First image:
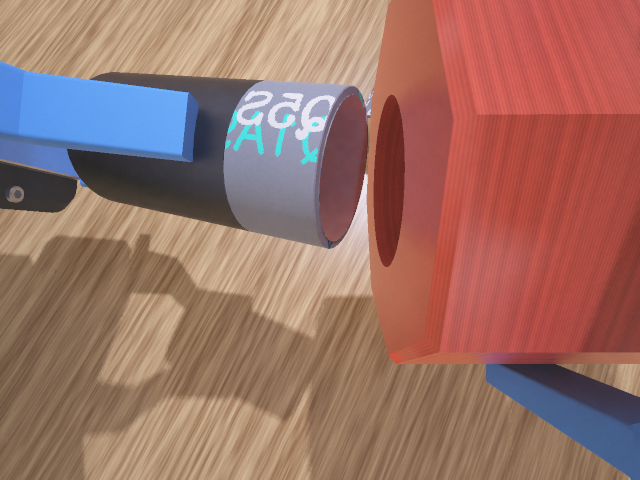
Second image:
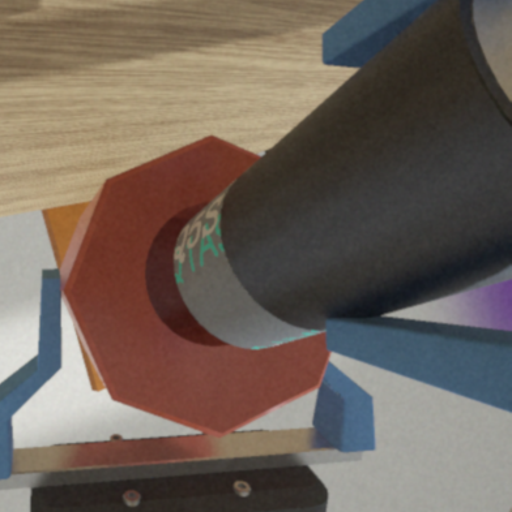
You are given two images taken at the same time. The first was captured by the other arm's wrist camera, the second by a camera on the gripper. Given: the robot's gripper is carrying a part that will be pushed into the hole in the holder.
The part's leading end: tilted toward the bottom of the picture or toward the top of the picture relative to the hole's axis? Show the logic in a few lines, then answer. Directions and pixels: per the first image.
Leading end at (346, 171)
30 mm back along its center line: (226, 154)
If it were straight, that would be at (202, 171)
The difference has a component of 19.0 px toward the top of the picture
At about 4.62 px/mm, that's 19.0 / 4.62 = 4.1 mm
Its rear end leans asin(4.1 / 30) = 8° that way, so its leading end points toward the bottom of the picture
Answer: Down
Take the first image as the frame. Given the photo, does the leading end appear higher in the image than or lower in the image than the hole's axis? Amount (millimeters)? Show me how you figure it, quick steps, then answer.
Leading end at (346, 171), hole at (385, 184)
Gap along the axis ≈ 8.1 mm
Pushed straight in, it lands at (385, 171)
Its miss has a component of 12.6 px toward the top of the picture
Scale that way ≈ 4.88 px/mm
Offset = 12.6 / 4.88 = 2.6 mm
Answer: Higher, 2.6 mm
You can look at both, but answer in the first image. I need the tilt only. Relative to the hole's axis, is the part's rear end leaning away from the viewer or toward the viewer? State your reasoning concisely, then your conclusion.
If it were straight, the part would be seen about 86° from end-on
It's seen about 107° from end-on
Its rear end leans 107 - 86 = 21° away from the viewer, so its leading end points toward the viewer
Answer: Away
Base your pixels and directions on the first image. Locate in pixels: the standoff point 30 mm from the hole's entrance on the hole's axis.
(241, 184)
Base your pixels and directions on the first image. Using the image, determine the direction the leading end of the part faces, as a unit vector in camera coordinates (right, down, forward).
[0.93, 0.20, -0.32]
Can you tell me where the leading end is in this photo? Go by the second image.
(241, 274)
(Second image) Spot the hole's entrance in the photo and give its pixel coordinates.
(216, 274)
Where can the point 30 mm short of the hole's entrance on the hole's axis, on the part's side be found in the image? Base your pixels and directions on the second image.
(281, 275)
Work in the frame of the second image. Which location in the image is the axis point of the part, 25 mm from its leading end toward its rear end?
(324, 228)
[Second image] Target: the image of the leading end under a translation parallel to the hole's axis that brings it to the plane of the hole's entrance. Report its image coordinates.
(226, 274)
